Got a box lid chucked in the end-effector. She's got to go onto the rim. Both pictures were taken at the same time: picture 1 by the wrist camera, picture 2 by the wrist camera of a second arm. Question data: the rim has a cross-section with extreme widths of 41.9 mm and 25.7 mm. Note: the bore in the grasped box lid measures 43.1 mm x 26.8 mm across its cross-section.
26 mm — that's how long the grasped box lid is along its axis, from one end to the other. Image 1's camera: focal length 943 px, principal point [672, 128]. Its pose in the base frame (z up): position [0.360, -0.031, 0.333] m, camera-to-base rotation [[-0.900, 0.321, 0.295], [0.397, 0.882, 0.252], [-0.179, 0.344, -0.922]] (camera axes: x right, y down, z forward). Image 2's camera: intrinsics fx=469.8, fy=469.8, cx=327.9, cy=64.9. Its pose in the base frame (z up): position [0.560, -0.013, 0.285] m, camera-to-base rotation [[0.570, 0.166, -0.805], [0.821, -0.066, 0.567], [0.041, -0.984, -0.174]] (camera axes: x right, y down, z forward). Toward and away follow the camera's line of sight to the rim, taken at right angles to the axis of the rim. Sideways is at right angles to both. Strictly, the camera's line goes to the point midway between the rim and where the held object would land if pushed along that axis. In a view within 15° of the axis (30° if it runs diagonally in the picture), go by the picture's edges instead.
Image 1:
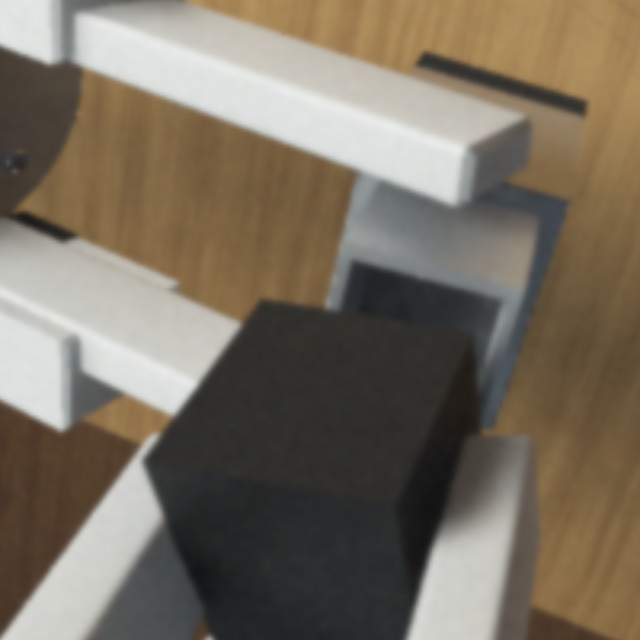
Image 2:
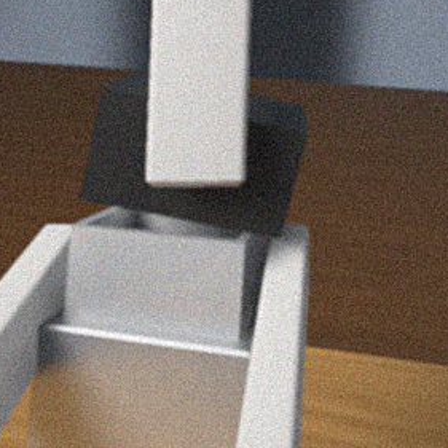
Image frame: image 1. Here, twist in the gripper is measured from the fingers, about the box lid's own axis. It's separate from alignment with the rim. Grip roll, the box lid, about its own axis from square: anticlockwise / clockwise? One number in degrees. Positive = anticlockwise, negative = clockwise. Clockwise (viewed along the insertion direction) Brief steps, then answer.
Across its leading end, its midline runs from [290, 410] to [483, 444]
Square in the fingers, that would run from [290, 413] to [483, 441]
So it's rolled about 2° clockwise
Answer: -2

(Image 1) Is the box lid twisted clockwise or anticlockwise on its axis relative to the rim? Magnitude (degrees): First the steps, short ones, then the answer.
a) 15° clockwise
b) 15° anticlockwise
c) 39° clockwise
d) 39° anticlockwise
Across its leading end, its midline runs from [290, 410] to [483, 444]
Matched to the rim, that would run from [289, 394] to [481, 459]
So it's rolled about 15° anticlockwise
Answer: b

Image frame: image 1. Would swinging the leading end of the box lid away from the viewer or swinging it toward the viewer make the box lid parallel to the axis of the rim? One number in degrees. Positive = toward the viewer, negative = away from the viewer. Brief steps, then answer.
Leading end at [385, 427]
20 mm back along its center line: [321, 555]
If it were straight, that would be at [344, 539]
The difference has a component of 25.6 px away from the viewer
At about 5.88 px/mm, that's 25.6 / 5.88 = 4.4 mm
Its tail end leans asin(4.4 / 20) = 13° that way, so its leading end points toward the viewer
Answer: -13

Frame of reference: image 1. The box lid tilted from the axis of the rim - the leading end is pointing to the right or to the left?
Right

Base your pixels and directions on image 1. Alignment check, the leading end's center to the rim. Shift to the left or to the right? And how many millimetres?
0.0 mm

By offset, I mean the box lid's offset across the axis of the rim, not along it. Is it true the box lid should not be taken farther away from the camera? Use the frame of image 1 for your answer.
Yes

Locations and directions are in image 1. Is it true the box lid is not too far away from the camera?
No
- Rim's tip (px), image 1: [402, 381]
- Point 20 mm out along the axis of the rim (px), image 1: [365, 482]
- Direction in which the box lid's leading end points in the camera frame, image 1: [0.15, -0.54, 0.83]
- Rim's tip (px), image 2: [180, 218]
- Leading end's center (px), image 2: [194, 194]
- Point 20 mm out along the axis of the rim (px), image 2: [186, 139]
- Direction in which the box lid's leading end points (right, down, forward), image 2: [-0.25, 0.96, 0.11]
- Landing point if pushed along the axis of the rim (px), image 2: [192, 219]
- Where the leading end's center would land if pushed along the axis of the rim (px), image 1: [396, 397]

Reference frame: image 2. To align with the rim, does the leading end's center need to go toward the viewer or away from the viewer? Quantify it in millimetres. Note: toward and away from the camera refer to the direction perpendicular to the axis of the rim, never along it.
1.5 mm away

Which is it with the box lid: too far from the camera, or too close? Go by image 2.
Too close to the camera, 1.5 mm.
